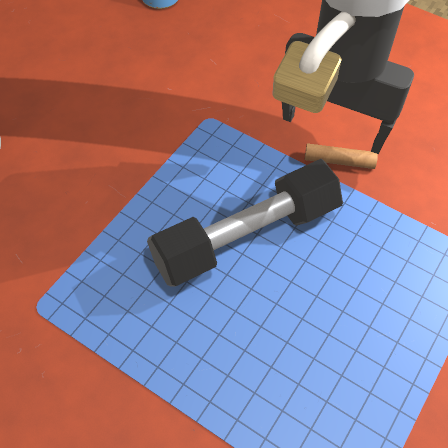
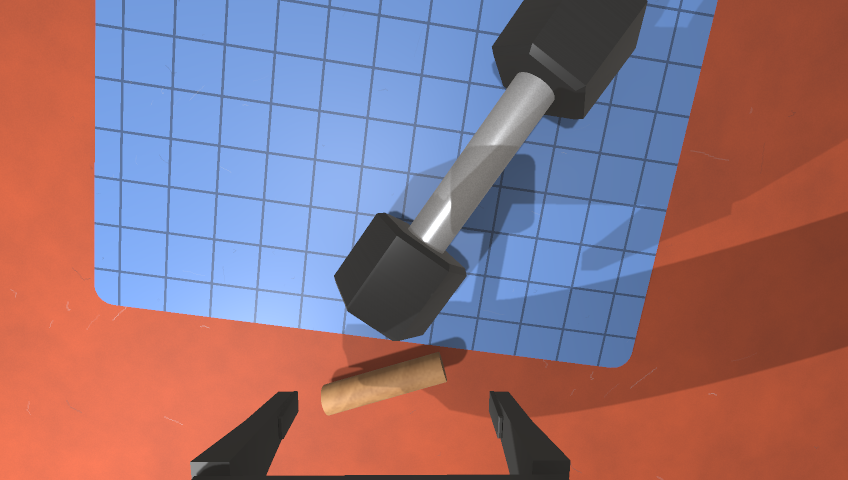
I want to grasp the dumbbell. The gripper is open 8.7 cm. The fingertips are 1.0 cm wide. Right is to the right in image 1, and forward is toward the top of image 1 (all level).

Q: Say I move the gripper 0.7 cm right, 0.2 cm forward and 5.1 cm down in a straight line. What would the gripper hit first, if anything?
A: Nothing
